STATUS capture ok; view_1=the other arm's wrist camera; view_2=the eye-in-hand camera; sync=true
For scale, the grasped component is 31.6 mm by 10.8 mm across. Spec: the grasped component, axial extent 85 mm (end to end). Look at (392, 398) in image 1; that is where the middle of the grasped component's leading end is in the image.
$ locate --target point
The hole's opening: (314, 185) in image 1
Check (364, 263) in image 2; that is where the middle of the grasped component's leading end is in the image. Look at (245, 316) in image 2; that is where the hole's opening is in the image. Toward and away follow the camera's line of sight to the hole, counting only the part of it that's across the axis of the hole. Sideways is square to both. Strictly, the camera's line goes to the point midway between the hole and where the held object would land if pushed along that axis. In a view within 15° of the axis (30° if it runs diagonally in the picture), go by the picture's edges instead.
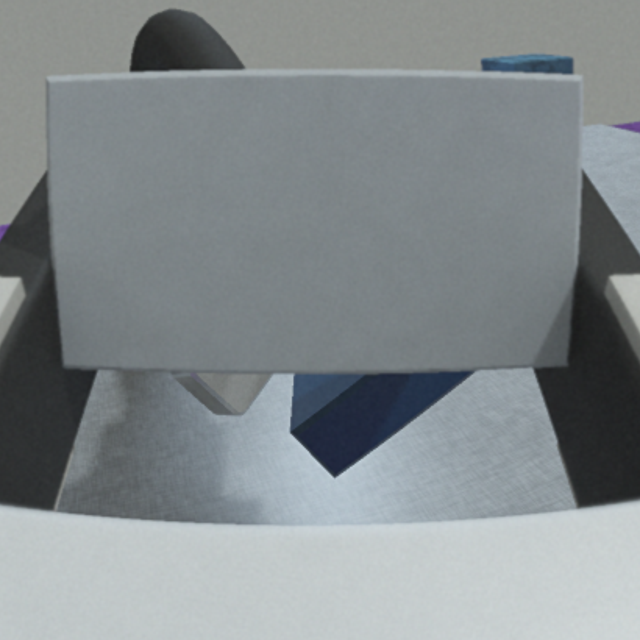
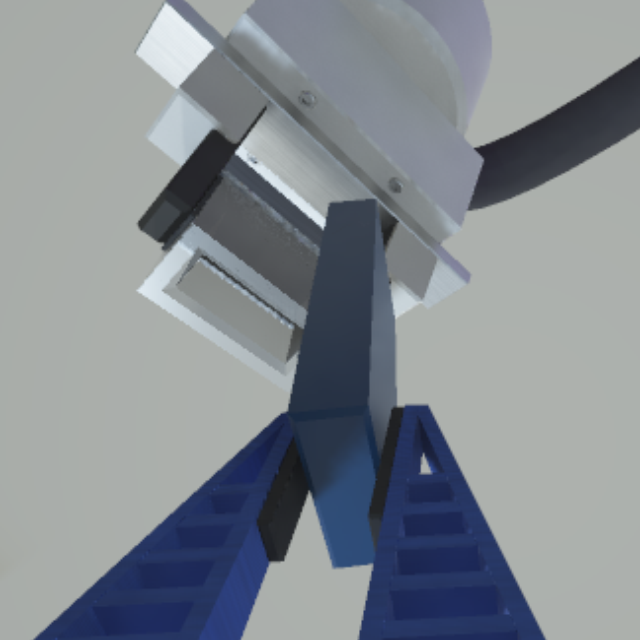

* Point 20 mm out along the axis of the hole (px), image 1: (314, 173)
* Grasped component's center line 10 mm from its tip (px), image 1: (386, 374)
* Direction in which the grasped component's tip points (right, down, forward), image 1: [0.02, 0.12, -0.99]
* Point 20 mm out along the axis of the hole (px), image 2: (231, 356)
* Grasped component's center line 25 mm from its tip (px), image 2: (361, 310)
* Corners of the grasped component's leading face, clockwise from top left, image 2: (334, 204), (373, 201), (391, 315), (356, 318)
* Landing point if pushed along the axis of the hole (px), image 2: (364, 261)
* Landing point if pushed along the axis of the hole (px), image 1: (393, 401)

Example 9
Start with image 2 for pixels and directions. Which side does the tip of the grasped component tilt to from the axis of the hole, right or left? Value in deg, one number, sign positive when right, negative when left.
0.0

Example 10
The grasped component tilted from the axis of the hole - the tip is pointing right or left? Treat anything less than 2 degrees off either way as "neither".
neither

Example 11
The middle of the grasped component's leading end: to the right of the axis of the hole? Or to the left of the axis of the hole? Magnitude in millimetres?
Right, 24.9 mm

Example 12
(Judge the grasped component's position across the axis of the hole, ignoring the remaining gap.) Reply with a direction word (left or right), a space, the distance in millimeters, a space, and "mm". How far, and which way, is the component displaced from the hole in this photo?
right 24.9 mm

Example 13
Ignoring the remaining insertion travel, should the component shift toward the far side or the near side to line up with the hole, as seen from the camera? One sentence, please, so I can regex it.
It should shift toward the far side.

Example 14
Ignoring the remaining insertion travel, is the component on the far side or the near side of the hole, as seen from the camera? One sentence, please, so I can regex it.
It is on the near side.

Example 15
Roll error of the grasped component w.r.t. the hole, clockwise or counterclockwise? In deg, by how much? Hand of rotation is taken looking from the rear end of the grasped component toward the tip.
Clockwise, 39.8 degrees

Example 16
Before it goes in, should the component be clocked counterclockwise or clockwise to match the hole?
counterclockwise

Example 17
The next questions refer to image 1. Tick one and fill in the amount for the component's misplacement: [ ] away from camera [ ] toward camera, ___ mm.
Away from camera, 33.9 mm

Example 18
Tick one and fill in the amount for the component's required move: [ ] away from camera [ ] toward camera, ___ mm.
Toward camera, 33.9 mm
